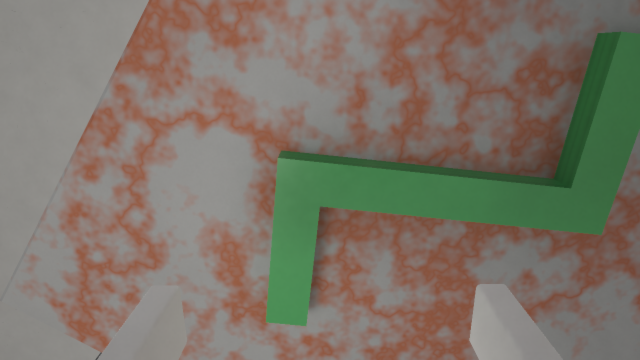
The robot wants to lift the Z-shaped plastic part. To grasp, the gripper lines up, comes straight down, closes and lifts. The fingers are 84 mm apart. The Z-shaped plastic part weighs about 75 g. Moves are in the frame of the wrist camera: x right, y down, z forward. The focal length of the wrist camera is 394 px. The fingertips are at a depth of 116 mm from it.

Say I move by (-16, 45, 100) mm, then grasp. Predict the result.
The fingers miss it, and close on air.

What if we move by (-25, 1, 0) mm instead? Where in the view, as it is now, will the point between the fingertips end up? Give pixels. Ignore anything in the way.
(243, 313)
